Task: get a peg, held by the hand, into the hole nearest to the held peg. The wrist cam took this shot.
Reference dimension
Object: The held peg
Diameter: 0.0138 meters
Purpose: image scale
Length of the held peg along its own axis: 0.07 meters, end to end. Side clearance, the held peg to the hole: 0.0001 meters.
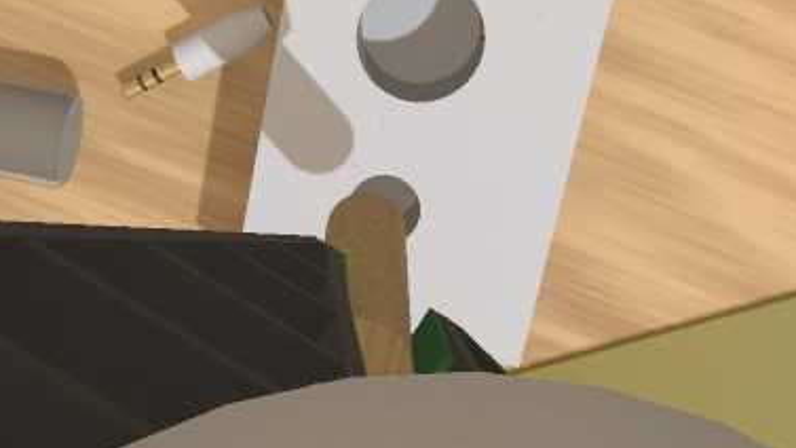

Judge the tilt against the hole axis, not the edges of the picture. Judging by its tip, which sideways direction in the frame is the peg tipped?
Left

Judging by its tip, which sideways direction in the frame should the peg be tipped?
Right

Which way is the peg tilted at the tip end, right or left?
Left

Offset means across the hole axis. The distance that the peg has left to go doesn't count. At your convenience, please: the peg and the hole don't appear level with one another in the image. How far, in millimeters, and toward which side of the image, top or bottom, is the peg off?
Toward the top, 3.4 mm

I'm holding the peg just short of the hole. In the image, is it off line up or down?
up

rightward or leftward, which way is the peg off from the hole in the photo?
leftward
